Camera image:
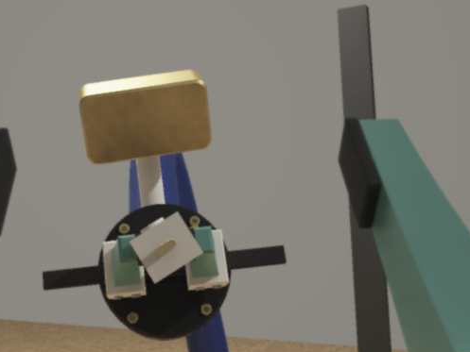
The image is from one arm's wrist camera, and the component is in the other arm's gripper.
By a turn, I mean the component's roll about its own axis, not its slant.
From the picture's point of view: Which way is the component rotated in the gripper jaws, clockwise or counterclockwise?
Counterclockwise
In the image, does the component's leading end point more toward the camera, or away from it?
Toward
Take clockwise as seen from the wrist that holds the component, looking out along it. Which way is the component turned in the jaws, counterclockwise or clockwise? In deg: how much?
26° clockwise
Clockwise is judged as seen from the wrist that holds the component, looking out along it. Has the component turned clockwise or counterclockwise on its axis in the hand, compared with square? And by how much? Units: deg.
26° clockwise
